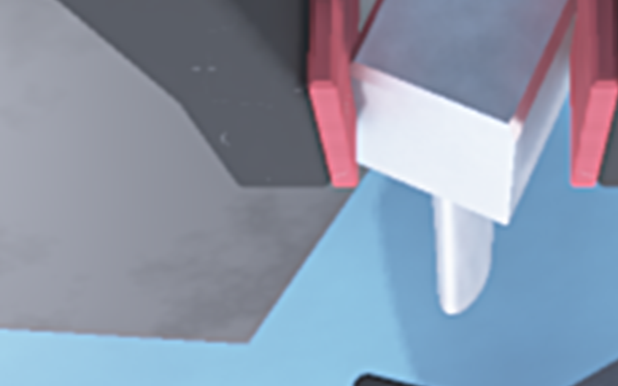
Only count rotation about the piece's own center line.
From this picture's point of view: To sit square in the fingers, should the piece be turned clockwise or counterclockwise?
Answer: Counterclockwise
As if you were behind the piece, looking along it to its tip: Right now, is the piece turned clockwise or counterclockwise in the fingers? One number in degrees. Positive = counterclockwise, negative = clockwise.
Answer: -24
